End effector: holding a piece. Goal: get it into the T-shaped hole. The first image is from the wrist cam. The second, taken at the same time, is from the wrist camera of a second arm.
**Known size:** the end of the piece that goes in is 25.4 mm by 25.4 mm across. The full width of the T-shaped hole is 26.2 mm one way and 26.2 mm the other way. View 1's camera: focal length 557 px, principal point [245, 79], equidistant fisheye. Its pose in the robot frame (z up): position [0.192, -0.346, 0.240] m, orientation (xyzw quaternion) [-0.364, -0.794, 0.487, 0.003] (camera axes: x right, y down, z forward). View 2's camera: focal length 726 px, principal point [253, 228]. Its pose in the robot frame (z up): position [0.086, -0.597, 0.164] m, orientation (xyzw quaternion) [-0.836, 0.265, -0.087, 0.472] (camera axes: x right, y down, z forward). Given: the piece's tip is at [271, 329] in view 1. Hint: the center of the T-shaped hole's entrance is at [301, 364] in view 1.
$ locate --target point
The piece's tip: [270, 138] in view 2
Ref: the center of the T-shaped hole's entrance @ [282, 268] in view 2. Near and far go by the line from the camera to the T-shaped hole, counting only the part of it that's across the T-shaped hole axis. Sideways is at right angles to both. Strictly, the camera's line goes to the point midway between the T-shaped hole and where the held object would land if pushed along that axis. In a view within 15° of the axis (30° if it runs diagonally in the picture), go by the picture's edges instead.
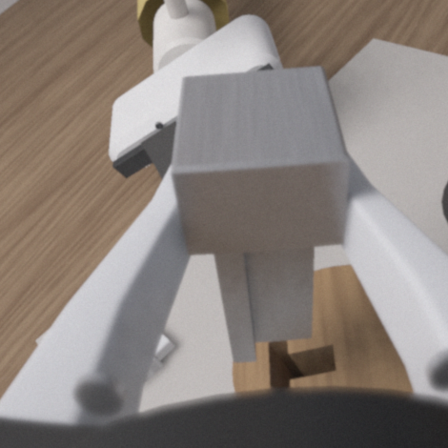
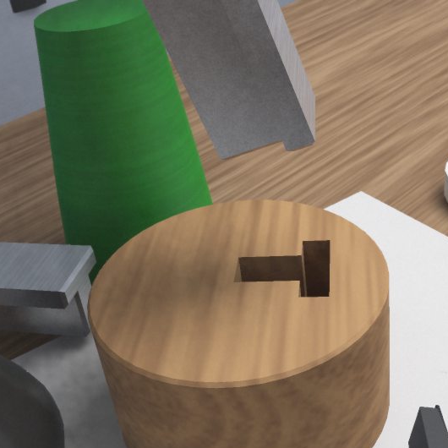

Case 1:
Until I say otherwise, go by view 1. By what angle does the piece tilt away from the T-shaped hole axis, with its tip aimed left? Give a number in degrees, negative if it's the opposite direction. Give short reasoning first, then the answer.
Tip at [271, 329]
50 mm back along its center line: [264, 231]
If it were straight, that would be at [212, 242]
The difference has a component of 49.5 px right
At about 3.74 px/mm, that's 49.5 / 3.74 = 13.2 mm
Its tail end leans asin(13.2 / 50) = 15° that way, so its tip points left
So: 15

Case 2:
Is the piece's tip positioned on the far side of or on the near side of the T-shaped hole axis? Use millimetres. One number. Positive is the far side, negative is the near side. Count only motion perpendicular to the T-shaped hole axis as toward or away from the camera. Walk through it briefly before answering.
View 1: tip at [271, 329], T-shaped hole at [301, 364]
View 2: tip at [270, 138], T-shaped hole at [282, 268]
Let g be the gap along the axis, d the offset away from view 1's camera, and s the offset to the right in view 1
s ≈ -1.6 mm
In view 1 it looks 15.4 mm out along the axis: 0.5 g + 0.87 d + 0.01 s = 15.4
In view 2 it looks 33.3 mm out along the axis: 0.81 g - 0.56 d - 0.19 s = 33.3
Solving: g = 37.9 mm, d = -4.1 mm
So: -4.1

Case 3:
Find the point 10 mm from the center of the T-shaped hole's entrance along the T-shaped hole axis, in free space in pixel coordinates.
[294, 353]

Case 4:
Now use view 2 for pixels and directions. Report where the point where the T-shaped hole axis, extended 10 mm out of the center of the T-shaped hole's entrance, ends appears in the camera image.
[279, 238]

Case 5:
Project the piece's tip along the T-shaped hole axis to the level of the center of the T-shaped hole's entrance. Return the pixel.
[282, 259]

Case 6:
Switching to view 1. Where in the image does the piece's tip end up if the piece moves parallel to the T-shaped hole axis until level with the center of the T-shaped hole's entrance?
[303, 373]
